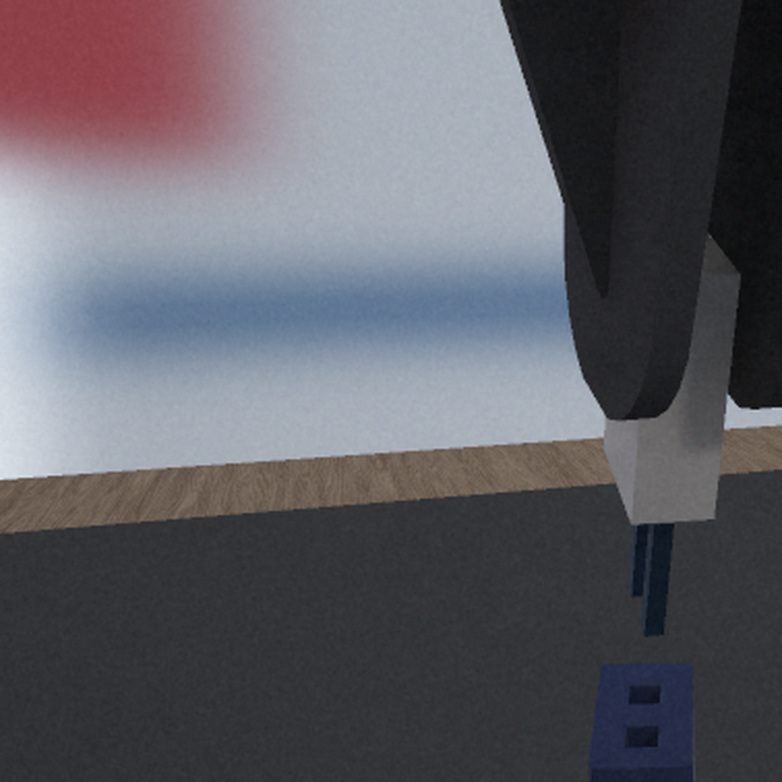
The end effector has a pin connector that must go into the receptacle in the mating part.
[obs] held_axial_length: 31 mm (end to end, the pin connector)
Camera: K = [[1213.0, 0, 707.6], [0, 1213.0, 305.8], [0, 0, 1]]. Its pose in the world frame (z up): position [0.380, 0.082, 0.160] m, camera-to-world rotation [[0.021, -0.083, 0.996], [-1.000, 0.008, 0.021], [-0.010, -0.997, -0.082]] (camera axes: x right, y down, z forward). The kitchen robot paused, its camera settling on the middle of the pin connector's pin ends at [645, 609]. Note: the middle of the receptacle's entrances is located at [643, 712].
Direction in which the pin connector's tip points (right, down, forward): [-0.09, 0.92, 0.37]
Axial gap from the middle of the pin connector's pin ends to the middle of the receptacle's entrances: 7 mm
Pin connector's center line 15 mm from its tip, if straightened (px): [638, 436]
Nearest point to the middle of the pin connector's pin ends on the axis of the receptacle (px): [640, 638]
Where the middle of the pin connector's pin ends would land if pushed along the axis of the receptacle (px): [647, 682]

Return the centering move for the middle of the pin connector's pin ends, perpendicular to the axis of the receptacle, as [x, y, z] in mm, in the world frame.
[-3.7, 0.1, -0.9]

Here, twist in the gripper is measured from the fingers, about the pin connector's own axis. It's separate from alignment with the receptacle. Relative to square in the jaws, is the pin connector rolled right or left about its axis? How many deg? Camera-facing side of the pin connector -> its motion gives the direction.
Left, 5 degrees

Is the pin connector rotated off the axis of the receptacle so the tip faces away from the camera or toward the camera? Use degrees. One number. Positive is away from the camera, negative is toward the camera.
+3

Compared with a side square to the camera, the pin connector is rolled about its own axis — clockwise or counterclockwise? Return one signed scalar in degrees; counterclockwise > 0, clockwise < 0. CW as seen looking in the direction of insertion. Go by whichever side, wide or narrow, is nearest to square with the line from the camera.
+15

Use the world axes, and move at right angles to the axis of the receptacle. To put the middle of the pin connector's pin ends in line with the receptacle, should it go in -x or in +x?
-x

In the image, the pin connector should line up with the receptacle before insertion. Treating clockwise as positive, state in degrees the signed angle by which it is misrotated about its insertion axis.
-14°

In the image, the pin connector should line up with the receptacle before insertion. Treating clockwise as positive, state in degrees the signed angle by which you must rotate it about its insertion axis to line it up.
+14°

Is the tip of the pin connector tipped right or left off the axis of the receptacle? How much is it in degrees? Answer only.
Left, 6 degrees

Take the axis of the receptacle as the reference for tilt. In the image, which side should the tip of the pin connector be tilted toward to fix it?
Right

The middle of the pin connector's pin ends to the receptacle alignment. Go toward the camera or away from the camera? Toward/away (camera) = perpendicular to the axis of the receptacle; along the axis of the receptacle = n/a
Toward

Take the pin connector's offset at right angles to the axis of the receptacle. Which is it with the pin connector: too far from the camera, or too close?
Too far from the camera, 4 mm.

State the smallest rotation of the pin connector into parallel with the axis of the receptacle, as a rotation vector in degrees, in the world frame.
[-6, 3, -1]

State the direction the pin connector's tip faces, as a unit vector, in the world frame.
[0.29, 0.11, -0.95]
